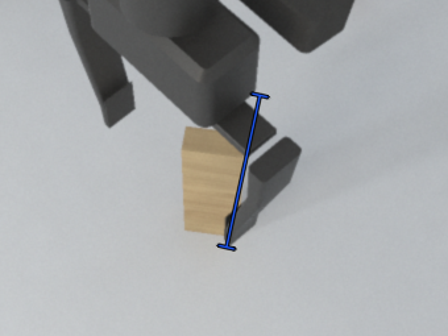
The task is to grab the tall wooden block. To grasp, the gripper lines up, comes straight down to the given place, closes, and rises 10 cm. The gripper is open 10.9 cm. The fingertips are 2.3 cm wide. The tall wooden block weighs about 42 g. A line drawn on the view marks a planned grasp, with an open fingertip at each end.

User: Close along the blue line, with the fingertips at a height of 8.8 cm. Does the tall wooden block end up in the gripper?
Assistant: Yes.
